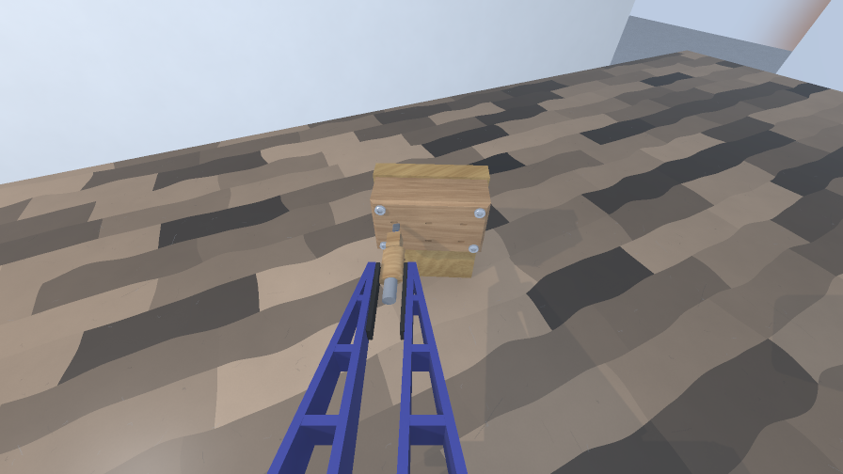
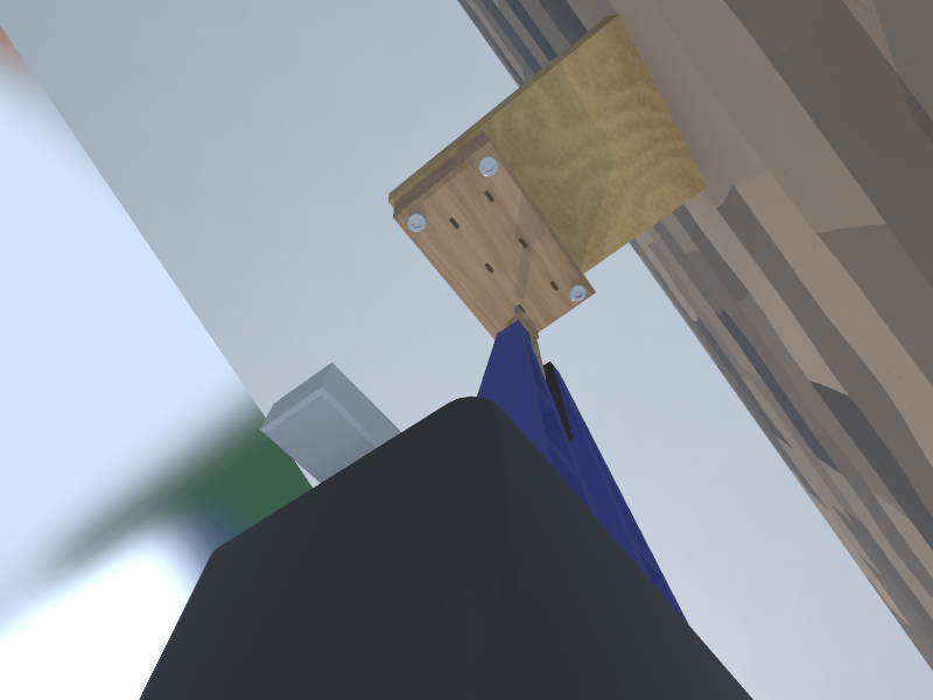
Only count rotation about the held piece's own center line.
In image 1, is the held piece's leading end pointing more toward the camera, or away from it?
away
